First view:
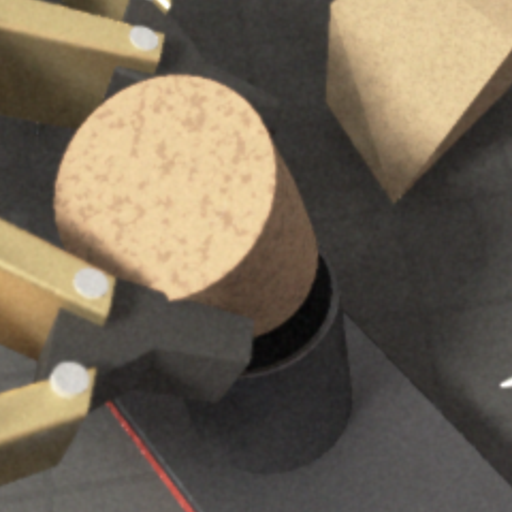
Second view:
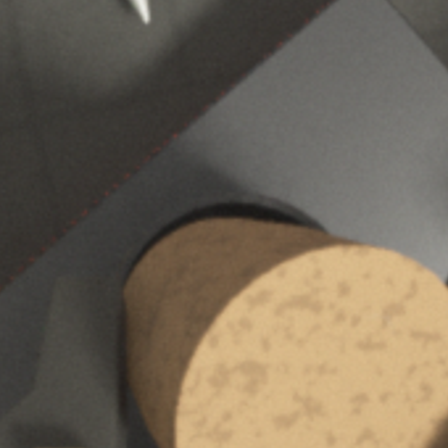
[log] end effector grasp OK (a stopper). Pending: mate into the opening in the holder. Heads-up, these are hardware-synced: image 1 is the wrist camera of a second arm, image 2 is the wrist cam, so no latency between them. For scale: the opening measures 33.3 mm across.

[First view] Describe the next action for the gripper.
Swing the stopper's tail end 14° to the right and 16° away from the viewer, pivoting on its leading end. Move the stopper 1.1 mm to the left and 2.3 mm toward the viewer. Then slide it straight in.
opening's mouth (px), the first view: (243, 294)
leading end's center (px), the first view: (241, 261)
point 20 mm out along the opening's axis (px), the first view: (224, 224)
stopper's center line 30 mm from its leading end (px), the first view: (175, 199)
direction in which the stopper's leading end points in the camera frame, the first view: [0.24, 0.15, 0.96]
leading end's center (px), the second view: (219, 323)
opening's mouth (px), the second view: (236, 320)
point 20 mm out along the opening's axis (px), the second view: (243, 340)
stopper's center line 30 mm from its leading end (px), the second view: (317, 396)
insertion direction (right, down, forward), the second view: [-0.02, 0.02, 1.00]
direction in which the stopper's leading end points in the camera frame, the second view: [-0.34, -0.14, 0.93]
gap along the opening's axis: 6.5 mm
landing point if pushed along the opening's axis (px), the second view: (218, 318)
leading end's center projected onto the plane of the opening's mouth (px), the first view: (246, 283)

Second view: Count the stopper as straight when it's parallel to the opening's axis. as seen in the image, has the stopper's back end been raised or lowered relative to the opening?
it's been lowered.

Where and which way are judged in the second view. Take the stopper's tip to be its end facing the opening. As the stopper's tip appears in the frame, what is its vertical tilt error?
Tip tilted up
